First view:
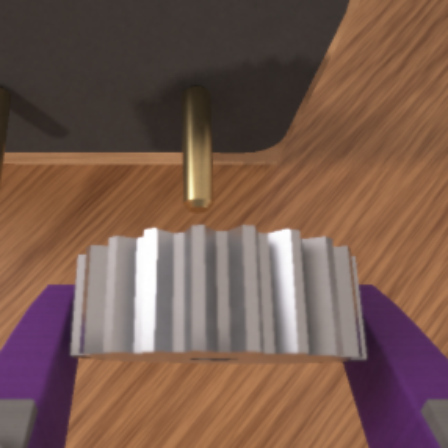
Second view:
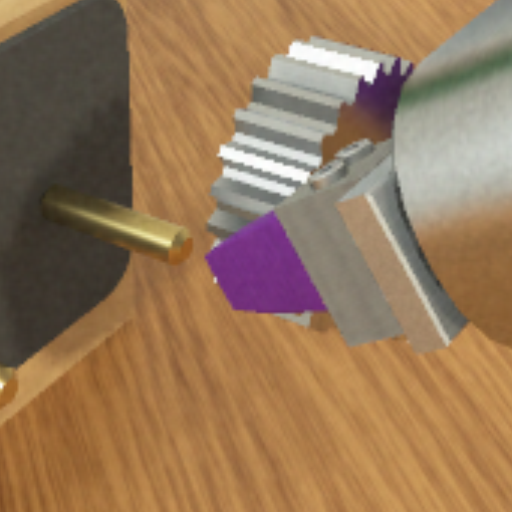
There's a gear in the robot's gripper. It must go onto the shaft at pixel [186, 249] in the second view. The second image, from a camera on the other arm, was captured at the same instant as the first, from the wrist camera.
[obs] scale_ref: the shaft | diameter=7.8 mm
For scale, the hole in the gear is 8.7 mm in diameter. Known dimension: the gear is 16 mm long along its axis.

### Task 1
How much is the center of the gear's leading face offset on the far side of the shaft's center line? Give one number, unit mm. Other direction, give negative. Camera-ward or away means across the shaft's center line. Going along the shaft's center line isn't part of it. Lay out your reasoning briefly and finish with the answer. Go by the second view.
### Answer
The second view: leading end at (283, 171), shaft at (186, 249)
The first view: leading end at (211, 268), shaft at (198, 210)
Let g be the gap along the axis, d the offset away from the second view's camera, and s the offset downward in the second view
s ≈ -19.3 mm
In the second view it looks 11.7 mm out along the axis: 0.88 g + 0.47 d + 0.02 s = 11.7
In the first view it looks 2.2 mm across the axis (right is positive): 0.77 d - 0.63 s = 2.2
Solving: g = 20.6 mm, d = -12.9 mm
So: -12.9
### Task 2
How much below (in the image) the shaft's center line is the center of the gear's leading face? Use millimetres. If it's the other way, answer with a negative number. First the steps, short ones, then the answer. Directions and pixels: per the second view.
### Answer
Leading end at (283, 171), shaft at (186, 249)
Gap along the axis ≈ 20.5 mm
Pushed straight on, it lands at (187, 142)
Its miss has a component of 101.3 px toward the top of the picture
Scale that way ≈ 5.24 px/mm
Offset = 101.3 / 5.24 = 19.3 mm
So: -19.3
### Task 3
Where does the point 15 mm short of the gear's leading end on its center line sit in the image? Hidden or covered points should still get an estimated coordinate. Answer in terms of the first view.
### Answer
(212, 351)
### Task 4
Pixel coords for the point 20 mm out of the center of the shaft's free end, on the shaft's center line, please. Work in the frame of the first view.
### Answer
(200, 289)
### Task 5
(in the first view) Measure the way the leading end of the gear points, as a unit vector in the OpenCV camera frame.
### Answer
[0.01, -0.96, 0.29]
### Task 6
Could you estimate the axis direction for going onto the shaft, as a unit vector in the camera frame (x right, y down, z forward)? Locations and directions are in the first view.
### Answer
[0.00, -0.96, 0.29]
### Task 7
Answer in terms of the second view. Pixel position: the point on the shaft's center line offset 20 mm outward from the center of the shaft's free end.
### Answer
(276, 280)
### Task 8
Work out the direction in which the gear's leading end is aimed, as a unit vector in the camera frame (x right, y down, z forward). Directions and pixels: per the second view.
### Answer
[-0.78, -0.27, 0.56]
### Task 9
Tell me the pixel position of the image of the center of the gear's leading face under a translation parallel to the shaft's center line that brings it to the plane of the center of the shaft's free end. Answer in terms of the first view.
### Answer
(208, 168)
